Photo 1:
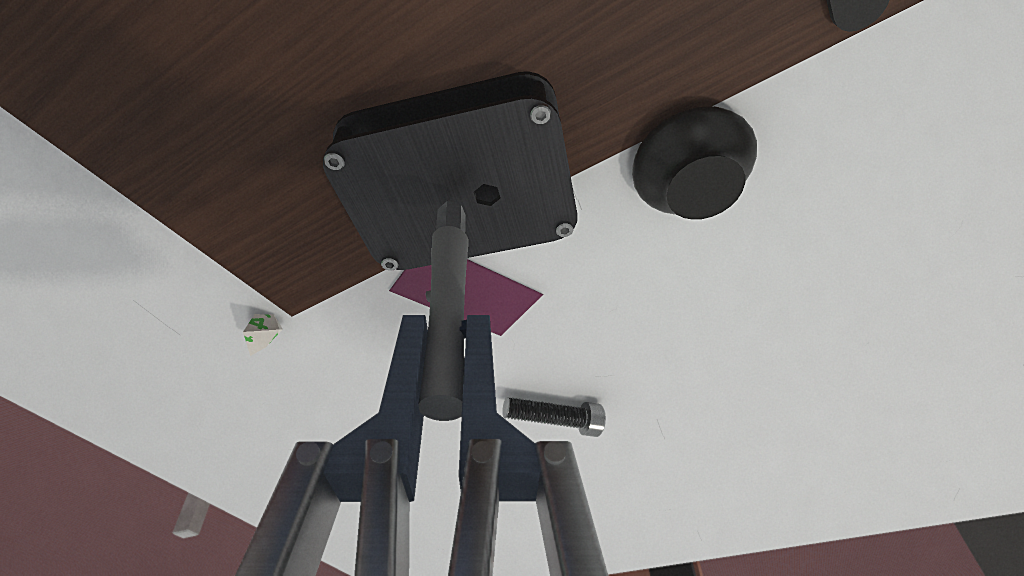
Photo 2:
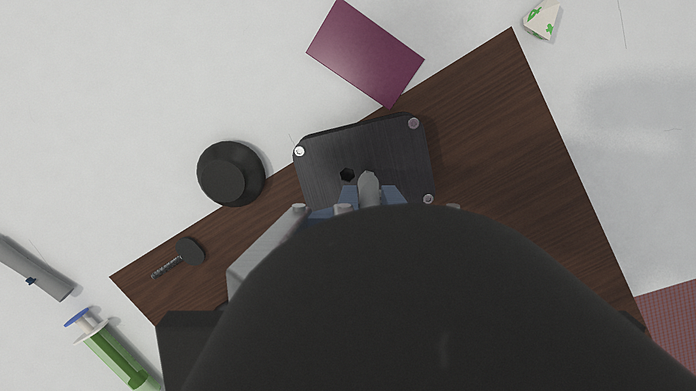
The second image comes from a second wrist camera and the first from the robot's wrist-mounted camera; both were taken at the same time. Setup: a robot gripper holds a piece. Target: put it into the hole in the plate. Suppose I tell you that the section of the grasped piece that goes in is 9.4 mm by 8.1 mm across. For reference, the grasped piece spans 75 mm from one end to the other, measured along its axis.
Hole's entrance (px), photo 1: (487, 195)
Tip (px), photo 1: (451, 207)
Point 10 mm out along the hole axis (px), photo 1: (487, 213)
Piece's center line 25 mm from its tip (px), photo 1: (449, 260)
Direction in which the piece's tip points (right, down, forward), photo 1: [-0.04, -0.74, 0.67]
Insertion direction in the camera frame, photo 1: [-0.03, -0.71, 0.70]
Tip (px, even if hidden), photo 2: (367, 176)
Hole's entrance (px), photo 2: (347, 175)
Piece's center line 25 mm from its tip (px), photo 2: (368, 188)
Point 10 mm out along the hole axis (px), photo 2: (347, 179)
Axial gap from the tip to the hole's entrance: 6 mm
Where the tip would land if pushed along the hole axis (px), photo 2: (367, 174)
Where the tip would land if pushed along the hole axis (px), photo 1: (452, 196)
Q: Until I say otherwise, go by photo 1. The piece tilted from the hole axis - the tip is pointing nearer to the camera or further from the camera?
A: Nearer
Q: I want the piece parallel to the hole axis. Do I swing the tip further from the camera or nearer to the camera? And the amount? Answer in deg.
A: 2.4 degrees further
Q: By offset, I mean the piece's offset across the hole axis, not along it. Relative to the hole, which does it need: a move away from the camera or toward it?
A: toward
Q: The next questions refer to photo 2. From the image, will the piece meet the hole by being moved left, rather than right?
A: Yes
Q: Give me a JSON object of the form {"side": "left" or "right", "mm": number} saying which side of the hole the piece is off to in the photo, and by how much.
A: {"side": "right", "mm": 12}
